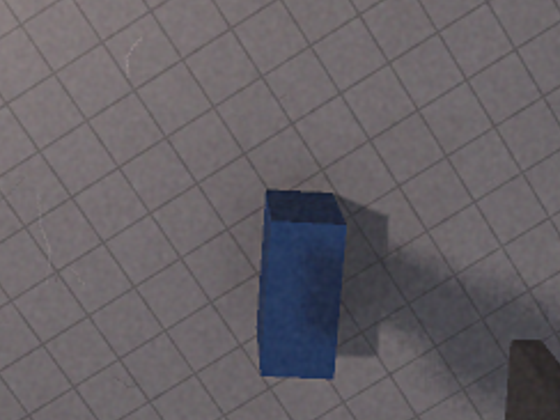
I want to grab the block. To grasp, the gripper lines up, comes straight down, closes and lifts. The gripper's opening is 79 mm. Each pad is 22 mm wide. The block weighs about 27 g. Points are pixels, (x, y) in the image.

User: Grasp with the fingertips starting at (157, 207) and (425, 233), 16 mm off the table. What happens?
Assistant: It's held firmly, and lifts cleanly.
